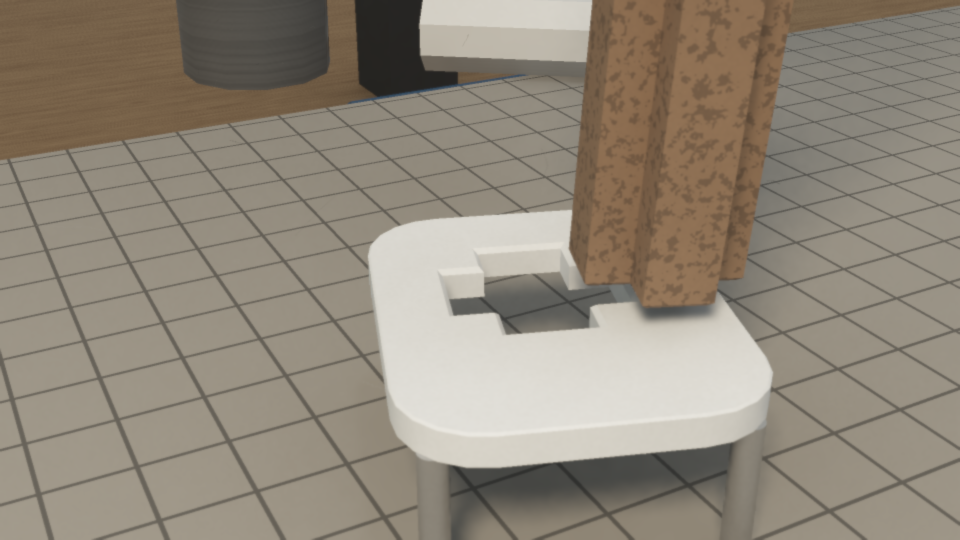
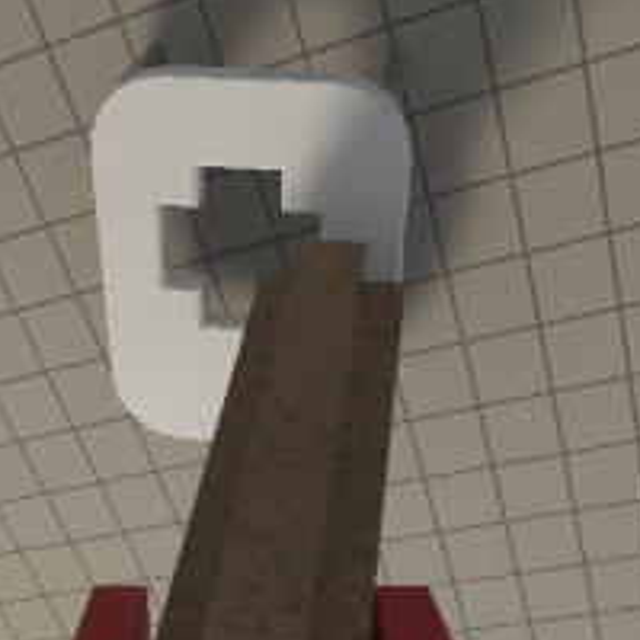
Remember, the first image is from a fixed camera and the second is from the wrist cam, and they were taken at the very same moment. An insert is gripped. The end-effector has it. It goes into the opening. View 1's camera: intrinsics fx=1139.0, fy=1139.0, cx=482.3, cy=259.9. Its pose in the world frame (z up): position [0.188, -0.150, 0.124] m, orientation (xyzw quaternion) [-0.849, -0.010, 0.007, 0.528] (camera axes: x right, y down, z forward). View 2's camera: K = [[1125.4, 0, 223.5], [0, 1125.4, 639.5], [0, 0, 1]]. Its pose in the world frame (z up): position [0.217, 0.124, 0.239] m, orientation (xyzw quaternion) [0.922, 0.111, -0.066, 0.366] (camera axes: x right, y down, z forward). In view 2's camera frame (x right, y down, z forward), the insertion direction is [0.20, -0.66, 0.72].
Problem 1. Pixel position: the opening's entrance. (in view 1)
(535, 284)

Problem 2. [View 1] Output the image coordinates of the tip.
(653, 267)

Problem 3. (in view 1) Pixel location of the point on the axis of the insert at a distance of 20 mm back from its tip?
(668, 160)

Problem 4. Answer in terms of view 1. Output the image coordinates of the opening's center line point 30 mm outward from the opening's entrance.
(539, 122)

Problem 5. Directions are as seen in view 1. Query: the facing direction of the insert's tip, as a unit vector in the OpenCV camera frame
[-0.05, 0.87, 0.48]

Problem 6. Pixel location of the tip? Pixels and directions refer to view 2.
(331, 306)

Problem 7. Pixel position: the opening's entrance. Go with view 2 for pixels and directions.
(239, 251)

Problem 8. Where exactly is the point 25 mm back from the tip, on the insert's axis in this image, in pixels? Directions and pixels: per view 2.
(318, 376)

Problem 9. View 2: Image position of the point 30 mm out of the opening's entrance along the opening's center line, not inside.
(206, 322)

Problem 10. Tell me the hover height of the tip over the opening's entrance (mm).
5.4 mm

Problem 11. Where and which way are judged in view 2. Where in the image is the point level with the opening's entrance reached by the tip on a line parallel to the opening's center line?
(335, 293)

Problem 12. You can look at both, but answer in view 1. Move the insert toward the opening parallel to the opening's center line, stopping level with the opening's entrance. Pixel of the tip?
(651, 295)

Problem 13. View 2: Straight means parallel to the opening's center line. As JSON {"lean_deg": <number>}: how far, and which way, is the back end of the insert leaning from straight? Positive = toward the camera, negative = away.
{"lean_deg": -2}

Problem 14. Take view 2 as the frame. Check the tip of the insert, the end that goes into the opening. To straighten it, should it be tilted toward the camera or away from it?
Away from it

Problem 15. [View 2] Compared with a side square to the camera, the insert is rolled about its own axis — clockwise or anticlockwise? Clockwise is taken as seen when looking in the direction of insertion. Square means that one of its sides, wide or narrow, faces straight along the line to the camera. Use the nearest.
Anticlockwise

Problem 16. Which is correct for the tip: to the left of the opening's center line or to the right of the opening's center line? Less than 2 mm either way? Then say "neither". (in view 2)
Right

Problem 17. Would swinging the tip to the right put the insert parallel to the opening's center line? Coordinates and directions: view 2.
Yes

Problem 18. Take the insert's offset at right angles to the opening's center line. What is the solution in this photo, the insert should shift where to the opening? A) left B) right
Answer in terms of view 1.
A

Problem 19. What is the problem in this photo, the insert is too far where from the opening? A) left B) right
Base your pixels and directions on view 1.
B

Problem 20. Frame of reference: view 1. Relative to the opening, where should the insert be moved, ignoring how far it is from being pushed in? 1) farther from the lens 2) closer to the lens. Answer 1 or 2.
1

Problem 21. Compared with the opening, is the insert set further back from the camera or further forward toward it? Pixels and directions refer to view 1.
Further forward
